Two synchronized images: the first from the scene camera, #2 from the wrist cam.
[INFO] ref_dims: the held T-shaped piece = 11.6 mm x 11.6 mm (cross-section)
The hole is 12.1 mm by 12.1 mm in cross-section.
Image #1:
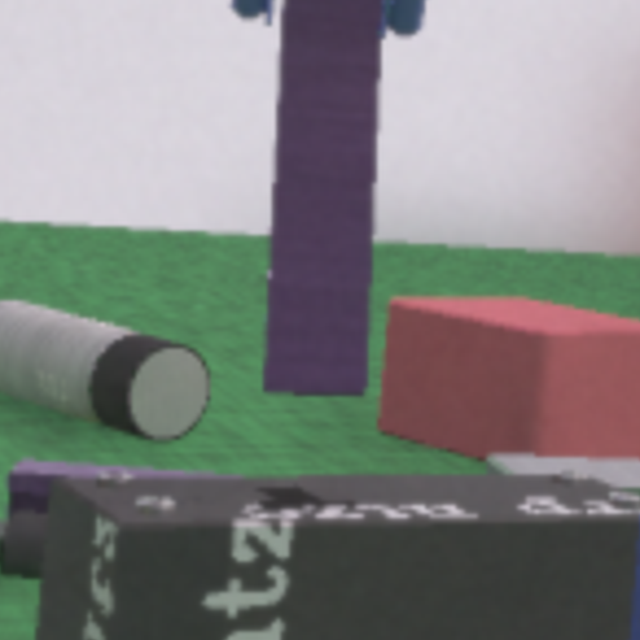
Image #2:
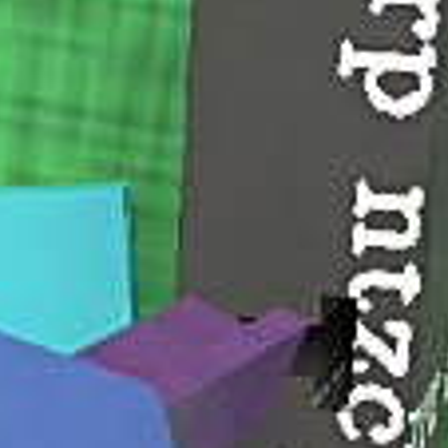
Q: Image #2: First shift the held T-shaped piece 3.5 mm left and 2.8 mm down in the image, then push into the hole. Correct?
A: Not yet. That move goes the wrong way. Tilt the held T-shaped piece's tail end 7° right, pivoting on its tip. Twist it 20° counterclockwise, as seen from its tail end. Move the held T-shaped piece 3.5 mm right and 2.8 mm down in the image. Then guide it straight in.
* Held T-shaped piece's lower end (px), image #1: (313, 393)
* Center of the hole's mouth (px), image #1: (293, 497)
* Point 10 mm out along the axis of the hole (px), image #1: (302, 408)
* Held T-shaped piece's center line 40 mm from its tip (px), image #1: (329, 49)
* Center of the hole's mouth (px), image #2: (295, 349)
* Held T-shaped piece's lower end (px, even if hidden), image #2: (235, 344)
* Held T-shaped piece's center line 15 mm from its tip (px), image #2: (173, 379)
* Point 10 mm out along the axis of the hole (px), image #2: (272, 372)
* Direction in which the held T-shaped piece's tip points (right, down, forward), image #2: [0.49, -0.18, 0.85]
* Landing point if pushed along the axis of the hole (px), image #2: (261, 319)
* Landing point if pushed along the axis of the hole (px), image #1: (303, 490)
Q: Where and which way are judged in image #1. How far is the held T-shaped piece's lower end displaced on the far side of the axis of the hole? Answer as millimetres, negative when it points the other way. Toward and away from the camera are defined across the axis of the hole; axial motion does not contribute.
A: 4.4
